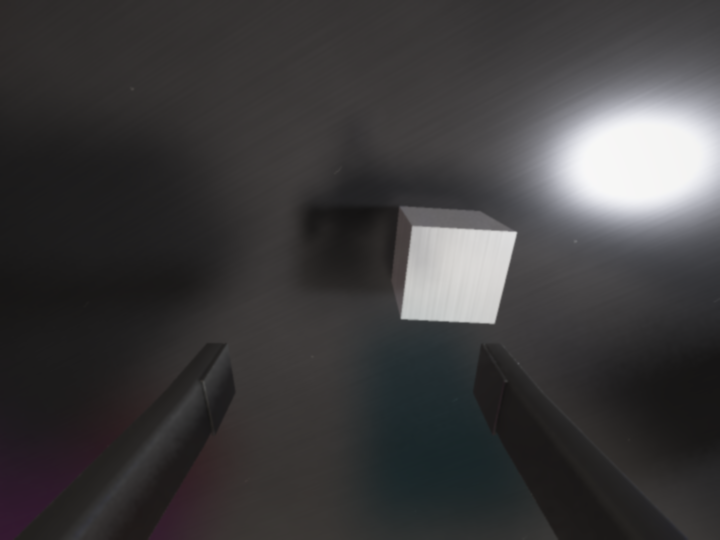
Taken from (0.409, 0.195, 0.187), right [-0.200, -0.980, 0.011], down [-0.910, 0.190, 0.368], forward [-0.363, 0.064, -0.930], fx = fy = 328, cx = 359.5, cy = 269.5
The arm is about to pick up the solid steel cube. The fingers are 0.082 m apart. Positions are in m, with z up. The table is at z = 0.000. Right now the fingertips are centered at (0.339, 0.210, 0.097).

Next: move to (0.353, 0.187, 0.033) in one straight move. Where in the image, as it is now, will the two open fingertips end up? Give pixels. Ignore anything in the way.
(311, 254) and (475, 255)

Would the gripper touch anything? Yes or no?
Yes

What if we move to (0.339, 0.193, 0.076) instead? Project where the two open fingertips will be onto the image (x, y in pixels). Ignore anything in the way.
(291, 325) and (499, 325)

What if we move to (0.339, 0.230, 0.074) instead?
(204, 339) and (407, 340)
